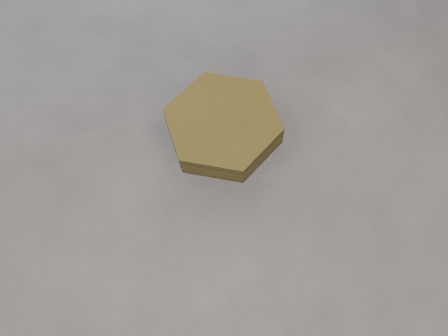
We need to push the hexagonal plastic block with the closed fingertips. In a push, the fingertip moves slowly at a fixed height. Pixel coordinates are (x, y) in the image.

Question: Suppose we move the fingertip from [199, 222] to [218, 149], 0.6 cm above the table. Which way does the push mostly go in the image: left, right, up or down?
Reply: up

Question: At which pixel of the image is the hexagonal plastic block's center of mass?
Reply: [223, 125]

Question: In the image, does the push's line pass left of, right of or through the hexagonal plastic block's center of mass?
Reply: Through it

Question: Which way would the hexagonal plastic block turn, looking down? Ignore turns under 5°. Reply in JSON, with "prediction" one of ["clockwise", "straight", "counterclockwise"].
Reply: {"prediction": "straight"}
